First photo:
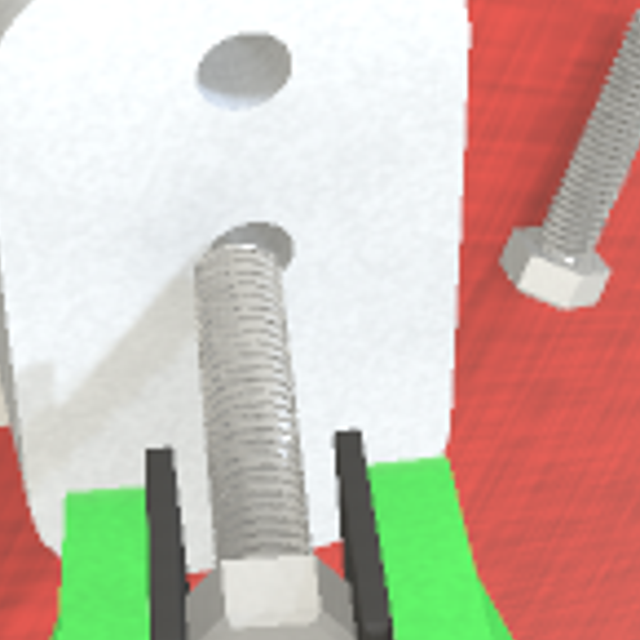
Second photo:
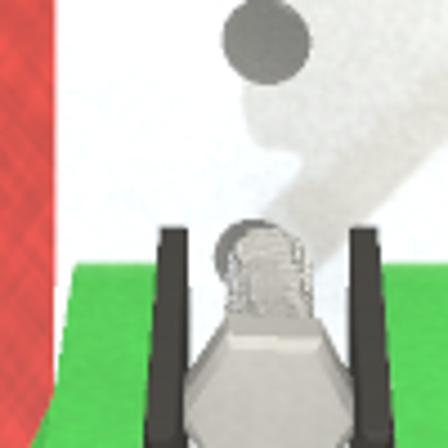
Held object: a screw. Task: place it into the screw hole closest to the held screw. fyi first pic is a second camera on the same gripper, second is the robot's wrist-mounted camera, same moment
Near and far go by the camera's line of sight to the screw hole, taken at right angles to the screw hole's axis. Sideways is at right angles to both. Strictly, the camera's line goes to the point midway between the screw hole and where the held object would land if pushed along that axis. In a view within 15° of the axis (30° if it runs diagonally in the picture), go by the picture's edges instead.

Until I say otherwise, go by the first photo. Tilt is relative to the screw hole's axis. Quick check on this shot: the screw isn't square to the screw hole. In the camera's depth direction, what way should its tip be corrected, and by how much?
Away from the camera, 4°
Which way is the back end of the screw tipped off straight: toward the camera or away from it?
The back end is tipped away from the camera.
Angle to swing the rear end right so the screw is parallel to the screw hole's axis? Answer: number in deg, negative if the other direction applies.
+10
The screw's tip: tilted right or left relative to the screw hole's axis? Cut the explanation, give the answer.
Right
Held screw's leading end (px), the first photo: (236, 269)
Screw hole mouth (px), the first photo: (249, 256)
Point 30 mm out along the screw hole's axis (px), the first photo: (372, 601)
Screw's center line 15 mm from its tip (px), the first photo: (253, 454)
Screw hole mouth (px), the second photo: (256, 259)
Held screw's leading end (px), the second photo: (269, 266)
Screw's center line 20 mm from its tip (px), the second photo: (269, 359)
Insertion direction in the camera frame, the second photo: [0.17, -0.35, 0.92]
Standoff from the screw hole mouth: 1.0 mm
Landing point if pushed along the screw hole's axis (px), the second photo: (271, 261)
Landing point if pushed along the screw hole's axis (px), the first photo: (233, 259)
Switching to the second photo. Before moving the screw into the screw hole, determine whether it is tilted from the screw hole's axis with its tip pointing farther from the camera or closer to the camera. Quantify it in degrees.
9 degrees farther
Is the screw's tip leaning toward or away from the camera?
It's leaning away from the camera.
